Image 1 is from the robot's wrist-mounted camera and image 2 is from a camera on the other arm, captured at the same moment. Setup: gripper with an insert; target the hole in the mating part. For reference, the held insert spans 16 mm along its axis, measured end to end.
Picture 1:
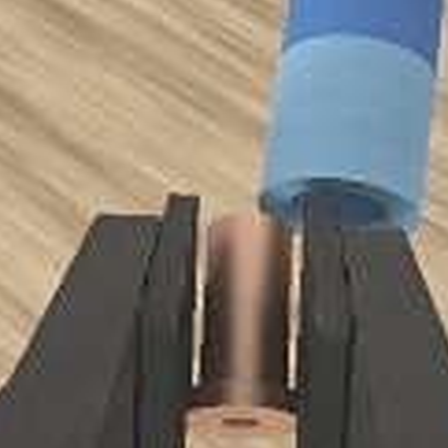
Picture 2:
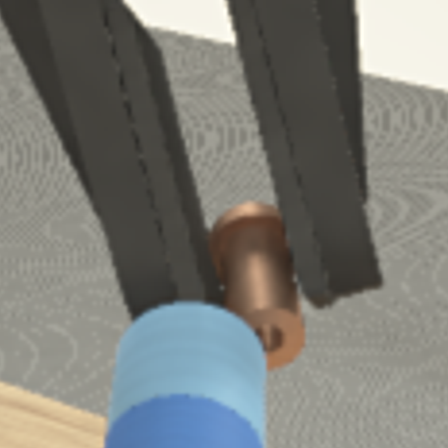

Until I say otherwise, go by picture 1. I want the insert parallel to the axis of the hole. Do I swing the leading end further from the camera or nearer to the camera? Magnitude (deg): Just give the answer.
nearer, 1°
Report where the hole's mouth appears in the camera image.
x=339, y=213
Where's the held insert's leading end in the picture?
x=250, y=229
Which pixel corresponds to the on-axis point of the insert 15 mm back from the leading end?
x=242, y=408
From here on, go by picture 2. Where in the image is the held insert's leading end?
x=267, y=339
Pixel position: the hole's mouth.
x=191, y=364
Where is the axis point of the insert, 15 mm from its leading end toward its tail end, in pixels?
x=254, y=250
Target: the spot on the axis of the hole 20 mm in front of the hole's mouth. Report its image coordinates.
x=201, y=242
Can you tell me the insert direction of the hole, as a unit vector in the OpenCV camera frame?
[-0.01, 0.66, -0.75]
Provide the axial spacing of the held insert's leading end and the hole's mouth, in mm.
2 mm
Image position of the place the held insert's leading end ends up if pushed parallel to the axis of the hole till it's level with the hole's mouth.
x=267, y=354
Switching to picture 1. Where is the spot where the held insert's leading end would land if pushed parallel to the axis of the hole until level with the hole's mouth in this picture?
x=254, y=204
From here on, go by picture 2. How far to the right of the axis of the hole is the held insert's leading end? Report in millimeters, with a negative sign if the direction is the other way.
7
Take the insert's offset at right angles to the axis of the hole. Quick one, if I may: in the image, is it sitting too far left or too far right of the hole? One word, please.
right
